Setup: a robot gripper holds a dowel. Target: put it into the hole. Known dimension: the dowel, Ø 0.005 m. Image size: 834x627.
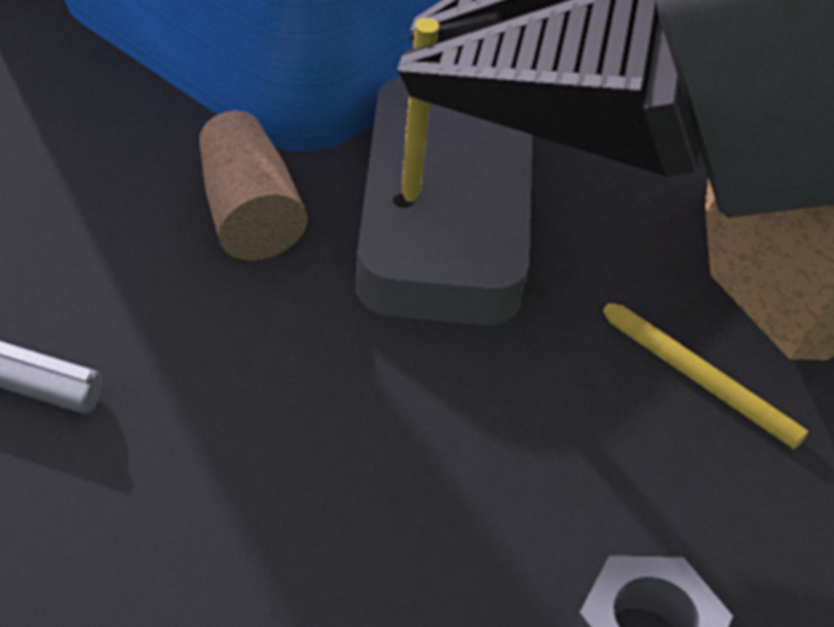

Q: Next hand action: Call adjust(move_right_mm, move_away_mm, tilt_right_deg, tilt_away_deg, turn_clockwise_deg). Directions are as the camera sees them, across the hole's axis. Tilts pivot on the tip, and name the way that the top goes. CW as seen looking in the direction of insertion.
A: adjust(-1.6, -0.9, 0, 0, 0)
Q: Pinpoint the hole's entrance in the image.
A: [403, 200]
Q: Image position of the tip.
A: [410, 198]
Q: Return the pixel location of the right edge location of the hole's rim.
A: [414, 201]
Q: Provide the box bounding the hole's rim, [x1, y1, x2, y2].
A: [393, 193, 414, 207]
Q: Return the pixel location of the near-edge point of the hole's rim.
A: [403, 207]
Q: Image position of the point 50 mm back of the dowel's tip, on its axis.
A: [425, 39]
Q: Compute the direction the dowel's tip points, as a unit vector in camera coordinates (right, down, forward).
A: [0.04, 0.63, 0.78]
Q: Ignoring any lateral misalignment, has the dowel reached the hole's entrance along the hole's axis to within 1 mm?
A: Yes
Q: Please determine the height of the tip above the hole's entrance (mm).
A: 0 mm
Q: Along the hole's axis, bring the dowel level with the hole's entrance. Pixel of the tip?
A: [410, 198]
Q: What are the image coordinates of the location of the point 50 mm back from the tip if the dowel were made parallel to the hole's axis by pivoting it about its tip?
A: [426, 39]
